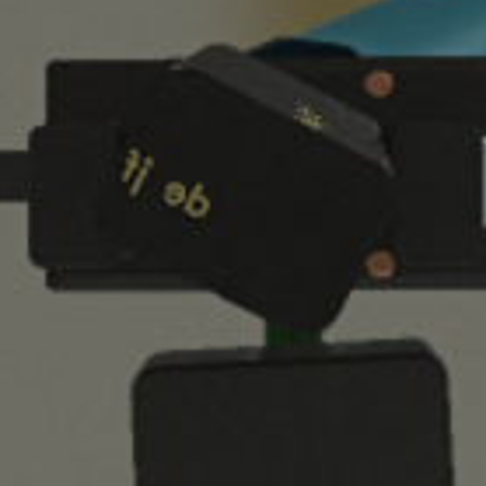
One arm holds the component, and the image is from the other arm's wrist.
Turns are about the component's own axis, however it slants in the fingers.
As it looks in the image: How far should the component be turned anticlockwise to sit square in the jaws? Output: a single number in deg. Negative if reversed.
+28
